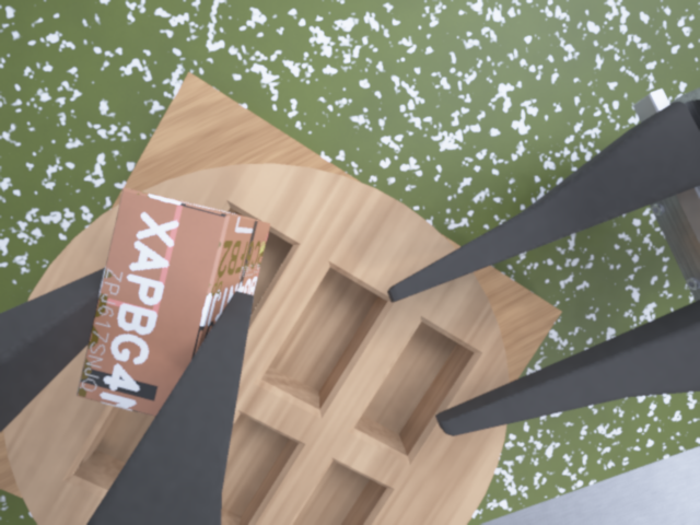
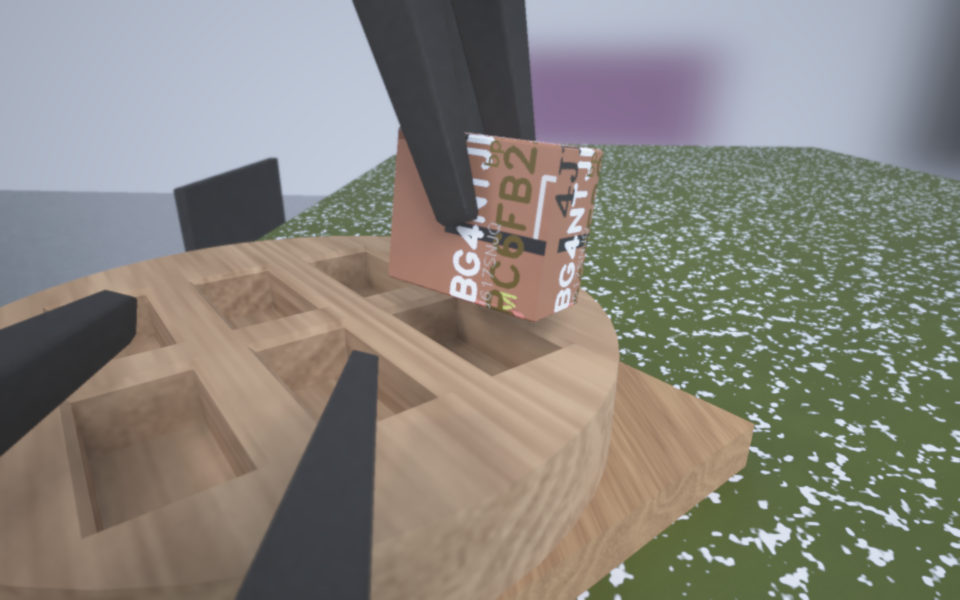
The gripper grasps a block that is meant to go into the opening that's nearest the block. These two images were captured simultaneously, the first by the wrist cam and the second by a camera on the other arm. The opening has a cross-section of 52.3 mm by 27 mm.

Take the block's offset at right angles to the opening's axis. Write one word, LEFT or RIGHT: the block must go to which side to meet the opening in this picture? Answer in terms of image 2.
LEFT
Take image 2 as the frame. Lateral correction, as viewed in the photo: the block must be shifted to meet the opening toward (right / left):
Left
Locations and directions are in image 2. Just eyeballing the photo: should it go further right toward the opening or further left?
It should go further left.
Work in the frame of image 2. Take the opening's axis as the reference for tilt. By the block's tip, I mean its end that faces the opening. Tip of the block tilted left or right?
Left
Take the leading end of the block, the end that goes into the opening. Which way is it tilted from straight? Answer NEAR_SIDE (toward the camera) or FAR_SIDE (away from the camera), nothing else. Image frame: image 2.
NEAR_SIDE
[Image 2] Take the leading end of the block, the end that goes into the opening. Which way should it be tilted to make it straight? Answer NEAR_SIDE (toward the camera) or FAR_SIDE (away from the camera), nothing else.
FAR_SIDE
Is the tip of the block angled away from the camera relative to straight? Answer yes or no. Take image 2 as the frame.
no
